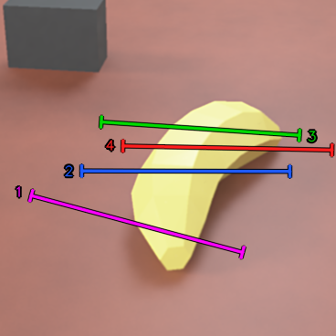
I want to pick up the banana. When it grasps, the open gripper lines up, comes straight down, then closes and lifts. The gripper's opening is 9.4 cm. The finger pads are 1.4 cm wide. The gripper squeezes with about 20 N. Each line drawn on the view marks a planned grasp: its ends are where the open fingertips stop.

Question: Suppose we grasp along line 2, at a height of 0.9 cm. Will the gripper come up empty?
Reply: No
